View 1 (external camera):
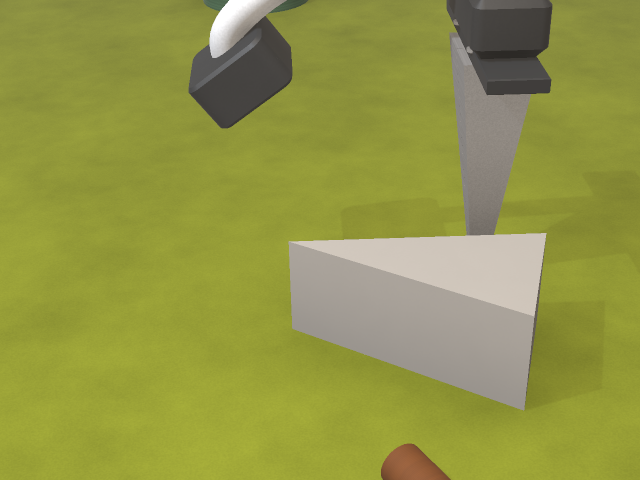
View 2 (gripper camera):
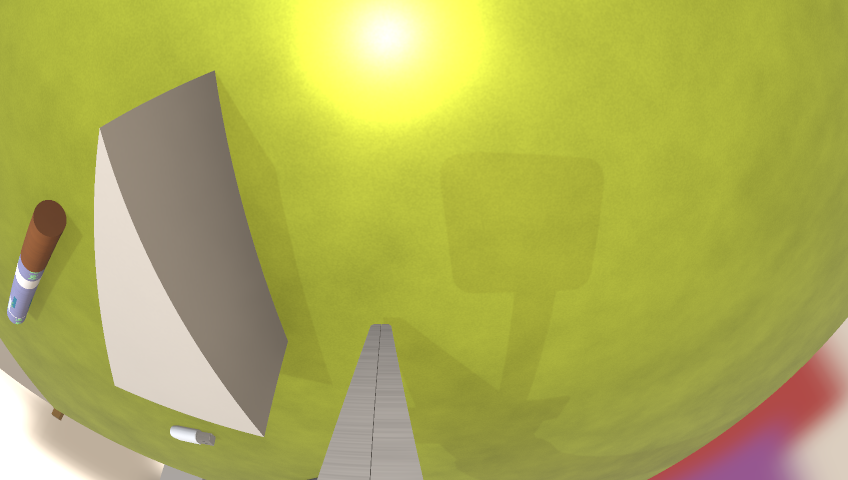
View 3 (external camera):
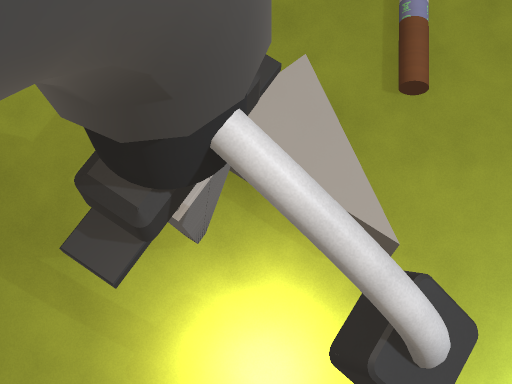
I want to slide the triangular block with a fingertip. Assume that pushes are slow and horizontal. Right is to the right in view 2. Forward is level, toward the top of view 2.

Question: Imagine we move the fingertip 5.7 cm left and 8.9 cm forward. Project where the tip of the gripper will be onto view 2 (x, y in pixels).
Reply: (142, 79)

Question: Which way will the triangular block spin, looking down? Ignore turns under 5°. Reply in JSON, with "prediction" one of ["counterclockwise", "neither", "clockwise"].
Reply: {"prediction": "counterclockwise"}
